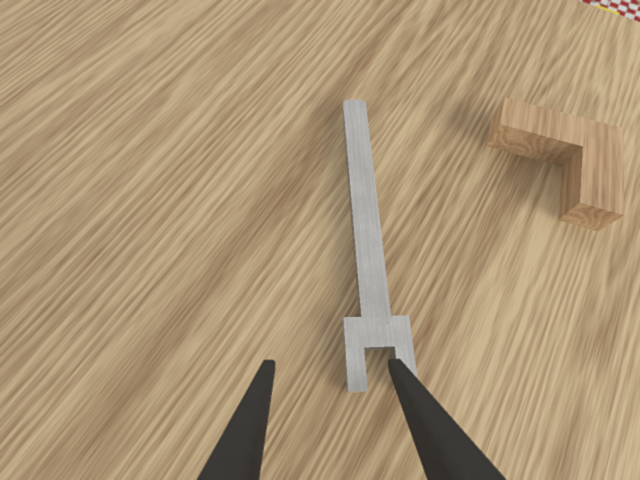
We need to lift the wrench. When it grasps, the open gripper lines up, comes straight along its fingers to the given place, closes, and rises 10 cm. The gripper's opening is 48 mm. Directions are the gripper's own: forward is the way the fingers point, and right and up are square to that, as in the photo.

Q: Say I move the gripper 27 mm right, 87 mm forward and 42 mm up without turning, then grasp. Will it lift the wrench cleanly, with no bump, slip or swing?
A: Yes.
